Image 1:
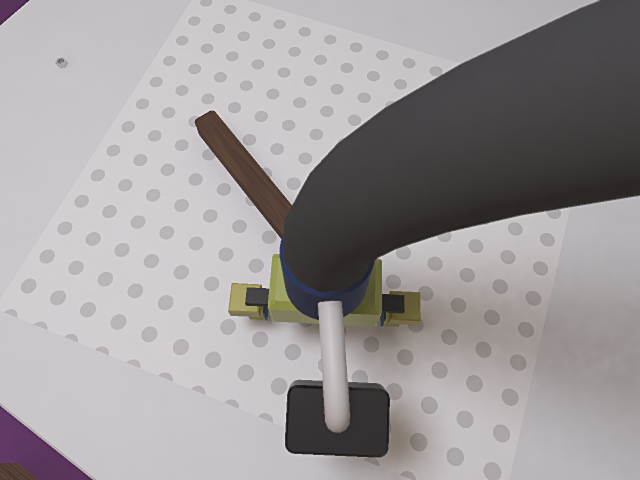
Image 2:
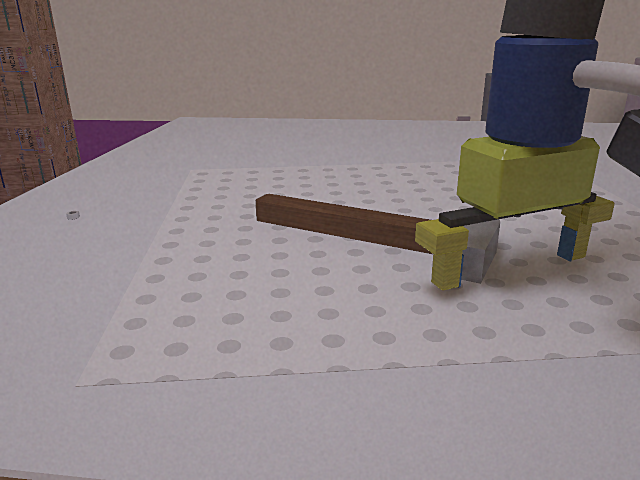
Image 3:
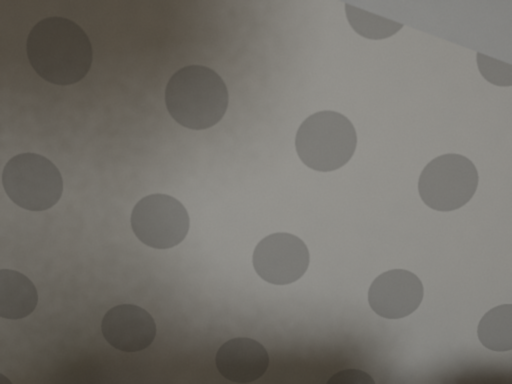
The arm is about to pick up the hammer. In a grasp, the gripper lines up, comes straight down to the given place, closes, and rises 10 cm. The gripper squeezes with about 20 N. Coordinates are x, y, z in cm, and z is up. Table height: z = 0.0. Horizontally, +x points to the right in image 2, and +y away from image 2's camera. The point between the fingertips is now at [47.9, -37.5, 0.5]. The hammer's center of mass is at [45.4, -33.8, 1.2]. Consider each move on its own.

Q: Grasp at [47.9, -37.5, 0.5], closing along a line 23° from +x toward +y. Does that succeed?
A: No

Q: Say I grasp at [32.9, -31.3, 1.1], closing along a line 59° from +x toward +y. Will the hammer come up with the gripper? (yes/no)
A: no

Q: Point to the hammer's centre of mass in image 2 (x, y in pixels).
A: [461, 240]

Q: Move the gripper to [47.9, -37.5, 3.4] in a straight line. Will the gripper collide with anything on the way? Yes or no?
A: No

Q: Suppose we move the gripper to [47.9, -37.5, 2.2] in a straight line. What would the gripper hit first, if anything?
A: Nothing
